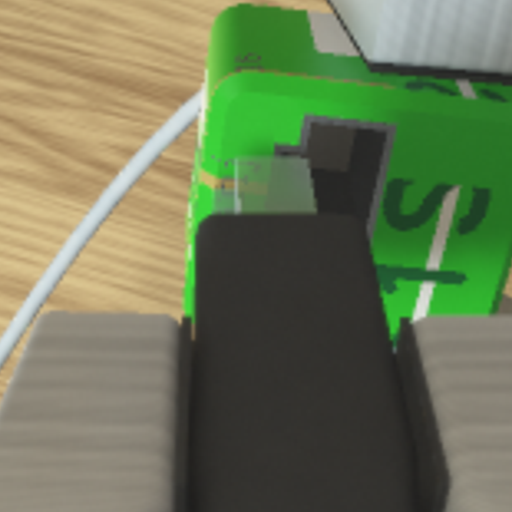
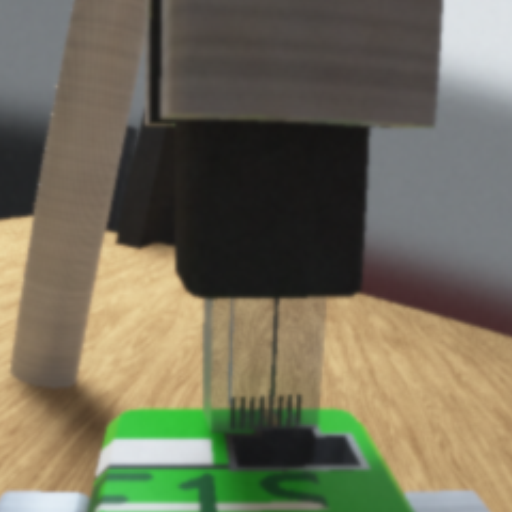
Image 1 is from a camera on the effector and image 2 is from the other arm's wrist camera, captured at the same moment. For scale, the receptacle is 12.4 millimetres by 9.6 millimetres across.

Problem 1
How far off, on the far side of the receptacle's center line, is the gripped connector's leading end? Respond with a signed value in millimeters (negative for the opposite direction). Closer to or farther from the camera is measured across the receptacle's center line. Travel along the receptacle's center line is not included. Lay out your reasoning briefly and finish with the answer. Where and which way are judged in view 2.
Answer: View 2: tip at (258, 419), receptacle at (294, 451)
View 1: tip at (269, 210), receptacle at (338, 184)
Let g be the gap along the axis, d the offset away from view 2's camera, and s the offset to the right in view 2
s ≈ -4.0 mm
In view 2 it looks 3.1 mm out along the axis: 0.91 g + 0.42 d + 0.01 s = 3.1
In view 1 it looks -6.9 mm across the axis (right is positive): -0.87 d + 0.48 s = -6.9
Solving: g = 0.8 mm, d = 5.7 mm
Final answer: 5.7
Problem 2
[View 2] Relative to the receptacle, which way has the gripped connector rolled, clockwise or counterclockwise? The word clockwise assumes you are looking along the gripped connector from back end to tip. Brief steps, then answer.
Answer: Across its tip, its midline runs from (206, 422) to (309, 417)
Matched to the receptacle, that would run from (205, 419) to (310, 419)
So it's rolled about 6° counterclockwise
Final answer: Counterclockwise
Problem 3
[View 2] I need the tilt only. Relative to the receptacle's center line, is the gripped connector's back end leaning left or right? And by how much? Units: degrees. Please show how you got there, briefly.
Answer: Tip at (258, 419)
30 mm back along its center line: (267, 137)
If it were straight, that would be at (267, 137)
The difference has a component of 0.0 px right
At about 10.1 px/mm, that's 0.0 / 10.1 = 0.0 mm
Its back end leans asin(0.0 / 30) = 0° that way
Final answer: 0°
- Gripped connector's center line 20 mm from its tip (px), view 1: (280, 334)
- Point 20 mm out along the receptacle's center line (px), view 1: (362, 304)
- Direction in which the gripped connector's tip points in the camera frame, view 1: [0.01, -0.47, 0.88]
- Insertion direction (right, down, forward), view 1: [0.01, -0.47, 0.88]
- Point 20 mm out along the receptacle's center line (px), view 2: (305, 255)
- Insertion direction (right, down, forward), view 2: [-0.01, 0.94, 0.34]
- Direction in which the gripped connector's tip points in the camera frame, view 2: [-0.01, 0.94, 0.34]
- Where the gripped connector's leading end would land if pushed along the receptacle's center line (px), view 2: (258, 427)
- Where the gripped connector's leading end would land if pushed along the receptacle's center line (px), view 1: (269, 205)
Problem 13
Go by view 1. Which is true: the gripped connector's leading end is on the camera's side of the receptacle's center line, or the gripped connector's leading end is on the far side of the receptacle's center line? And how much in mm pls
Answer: 1.2 mm to the far side
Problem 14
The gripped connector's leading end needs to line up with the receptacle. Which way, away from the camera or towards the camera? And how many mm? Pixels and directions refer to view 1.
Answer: 1.2 mm towards
